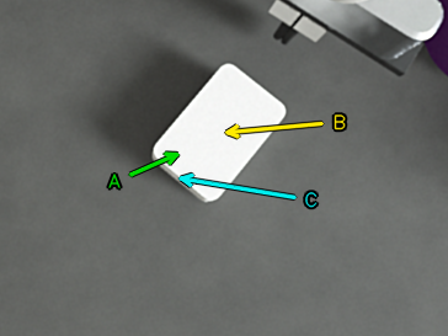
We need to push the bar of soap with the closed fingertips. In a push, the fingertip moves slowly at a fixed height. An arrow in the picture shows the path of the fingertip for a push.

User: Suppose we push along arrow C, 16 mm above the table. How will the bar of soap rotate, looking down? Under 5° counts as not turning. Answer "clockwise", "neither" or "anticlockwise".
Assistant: clockwise
